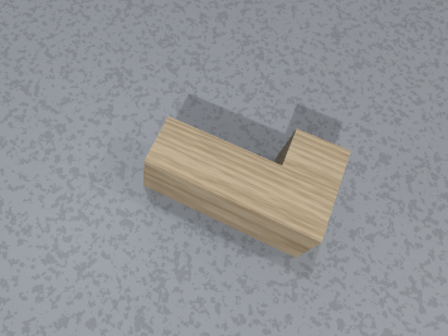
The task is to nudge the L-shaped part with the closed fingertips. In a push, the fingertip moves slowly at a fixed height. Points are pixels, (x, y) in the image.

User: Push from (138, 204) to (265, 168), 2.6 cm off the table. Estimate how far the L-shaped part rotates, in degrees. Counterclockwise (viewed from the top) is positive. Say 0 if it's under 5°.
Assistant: -26
